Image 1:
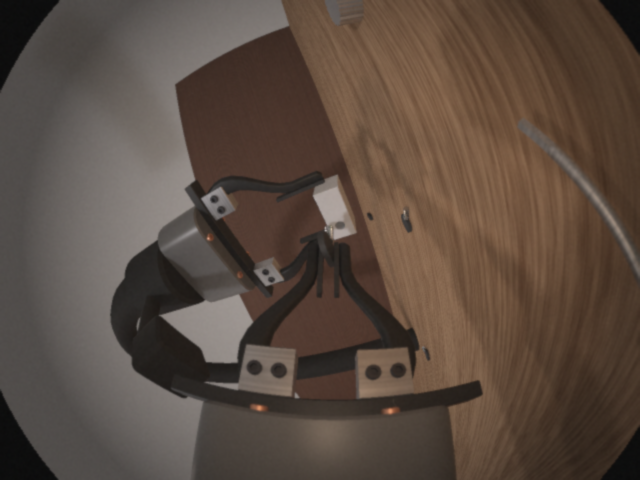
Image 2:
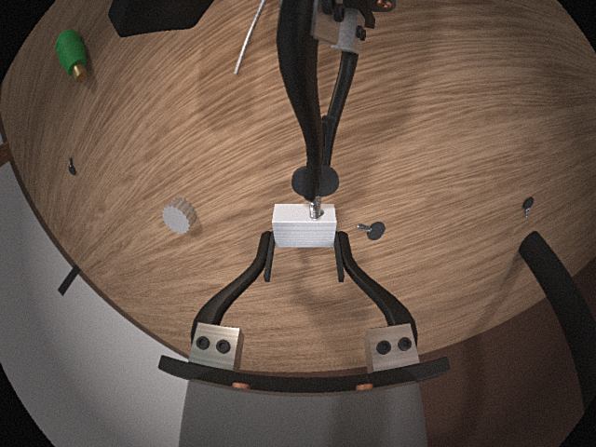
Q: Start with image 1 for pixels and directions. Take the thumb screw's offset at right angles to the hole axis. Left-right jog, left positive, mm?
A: -6.0 mm
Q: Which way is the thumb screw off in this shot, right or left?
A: It's off to the left.
